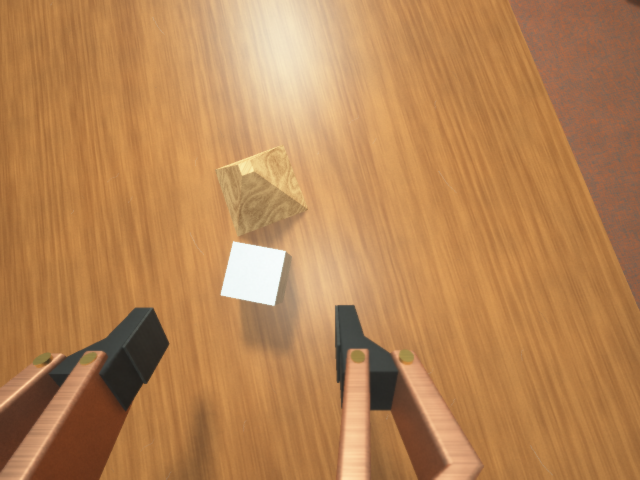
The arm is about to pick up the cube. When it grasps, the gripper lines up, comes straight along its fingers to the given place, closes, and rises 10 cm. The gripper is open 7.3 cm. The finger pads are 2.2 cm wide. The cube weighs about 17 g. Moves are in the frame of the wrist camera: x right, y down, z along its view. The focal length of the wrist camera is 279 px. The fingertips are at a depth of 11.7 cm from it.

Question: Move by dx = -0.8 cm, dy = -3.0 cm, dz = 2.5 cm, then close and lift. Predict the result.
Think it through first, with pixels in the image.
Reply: Open fingertips: (173, 251) and (315, 249)
Their height above the table: 2.2 cm
Way in: clear.
The fingers overlap it by 1.6 cm from their tips.
Width at the pads: 2.7 cm
Once gripped, the pads press on it head-on.
Weight: about 17 g
Center of mass: (259, 274)
The pads can hold that.
Answer: It's held firmly, and lifts cleanly.
